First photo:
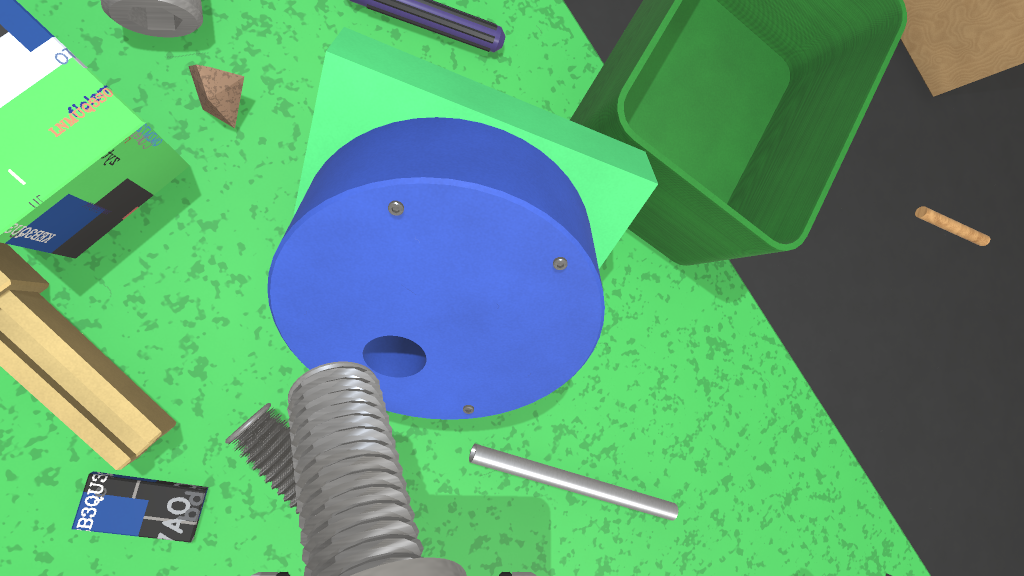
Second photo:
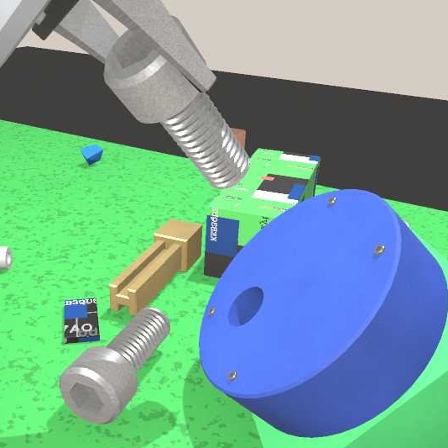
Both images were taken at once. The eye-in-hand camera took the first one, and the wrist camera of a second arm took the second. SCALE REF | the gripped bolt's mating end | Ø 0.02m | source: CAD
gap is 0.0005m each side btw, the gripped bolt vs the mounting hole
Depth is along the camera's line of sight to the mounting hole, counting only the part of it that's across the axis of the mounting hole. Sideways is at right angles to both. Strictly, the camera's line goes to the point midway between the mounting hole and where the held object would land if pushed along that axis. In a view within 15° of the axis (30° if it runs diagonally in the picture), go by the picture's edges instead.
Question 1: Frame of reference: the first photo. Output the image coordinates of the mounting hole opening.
(394, 357)

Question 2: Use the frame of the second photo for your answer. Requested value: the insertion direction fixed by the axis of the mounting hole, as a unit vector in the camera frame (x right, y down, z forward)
[0.70, 0.54, 0.46]

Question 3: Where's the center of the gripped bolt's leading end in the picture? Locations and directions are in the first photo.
(333, 390)

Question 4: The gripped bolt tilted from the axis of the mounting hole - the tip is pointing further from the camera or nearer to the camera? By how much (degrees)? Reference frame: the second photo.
Further, 20.7 degrees

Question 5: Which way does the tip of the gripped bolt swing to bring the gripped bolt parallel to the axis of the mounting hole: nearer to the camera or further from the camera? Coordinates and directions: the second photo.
Nearer

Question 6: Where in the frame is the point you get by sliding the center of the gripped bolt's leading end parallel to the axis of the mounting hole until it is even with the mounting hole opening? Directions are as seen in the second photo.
(295, 234)

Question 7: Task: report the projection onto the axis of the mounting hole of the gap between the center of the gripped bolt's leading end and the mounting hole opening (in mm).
44 mm

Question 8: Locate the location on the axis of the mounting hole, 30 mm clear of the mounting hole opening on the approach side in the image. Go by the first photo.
(378, 436)

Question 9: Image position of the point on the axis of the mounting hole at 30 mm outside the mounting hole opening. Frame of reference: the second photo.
(198, 268)

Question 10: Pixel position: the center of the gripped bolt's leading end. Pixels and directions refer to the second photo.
(229, 170)

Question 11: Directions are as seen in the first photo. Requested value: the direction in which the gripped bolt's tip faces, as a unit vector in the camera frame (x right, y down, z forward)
[-0.36, -0.60, 0.71]

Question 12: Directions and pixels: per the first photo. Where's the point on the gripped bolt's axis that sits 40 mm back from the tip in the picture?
(366, 566)

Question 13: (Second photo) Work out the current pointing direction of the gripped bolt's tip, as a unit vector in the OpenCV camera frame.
[0.50, 0.43, 0.75]

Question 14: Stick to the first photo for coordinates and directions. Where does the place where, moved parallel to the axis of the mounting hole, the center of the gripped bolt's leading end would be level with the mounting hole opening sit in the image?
(371, 264)

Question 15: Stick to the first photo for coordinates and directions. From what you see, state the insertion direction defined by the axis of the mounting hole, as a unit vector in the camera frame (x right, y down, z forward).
[0.00, -0.66, 0.75]

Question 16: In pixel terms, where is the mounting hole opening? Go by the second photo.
(245, 306)

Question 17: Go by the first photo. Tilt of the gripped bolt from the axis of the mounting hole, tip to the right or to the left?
Left

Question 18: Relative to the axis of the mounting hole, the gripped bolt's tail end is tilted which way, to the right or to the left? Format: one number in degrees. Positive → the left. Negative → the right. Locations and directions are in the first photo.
-20.0

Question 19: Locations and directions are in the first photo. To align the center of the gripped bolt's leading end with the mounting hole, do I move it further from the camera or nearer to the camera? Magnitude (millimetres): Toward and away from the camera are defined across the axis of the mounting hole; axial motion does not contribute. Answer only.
Further, 38 mm

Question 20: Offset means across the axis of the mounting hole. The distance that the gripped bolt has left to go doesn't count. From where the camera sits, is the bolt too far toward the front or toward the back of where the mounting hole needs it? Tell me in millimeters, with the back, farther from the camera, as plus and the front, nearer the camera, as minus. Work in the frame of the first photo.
-38 mm
